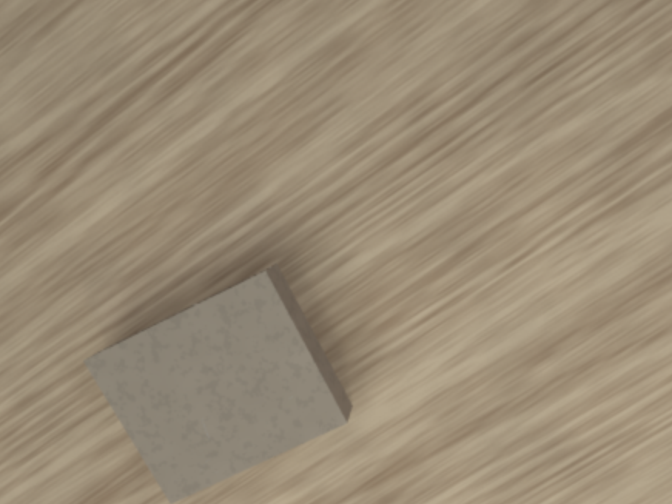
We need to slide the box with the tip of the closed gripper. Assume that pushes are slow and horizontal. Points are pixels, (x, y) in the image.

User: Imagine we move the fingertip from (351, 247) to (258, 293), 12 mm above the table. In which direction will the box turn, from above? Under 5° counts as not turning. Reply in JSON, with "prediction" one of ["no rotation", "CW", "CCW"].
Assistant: {"prediction": "CCW"}
